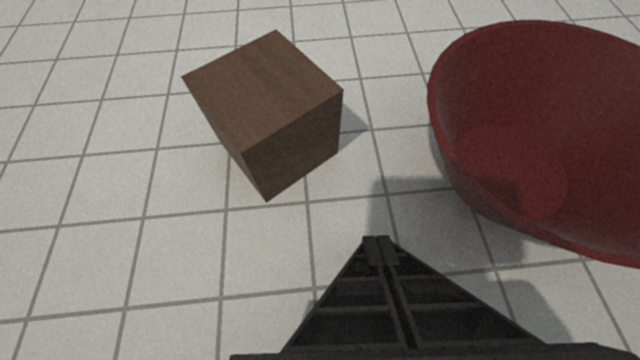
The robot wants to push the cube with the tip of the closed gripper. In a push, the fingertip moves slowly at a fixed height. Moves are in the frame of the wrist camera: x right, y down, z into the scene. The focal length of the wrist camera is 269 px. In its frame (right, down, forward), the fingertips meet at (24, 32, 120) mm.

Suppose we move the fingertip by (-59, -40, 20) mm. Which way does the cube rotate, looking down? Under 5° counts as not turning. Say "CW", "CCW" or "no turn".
CW
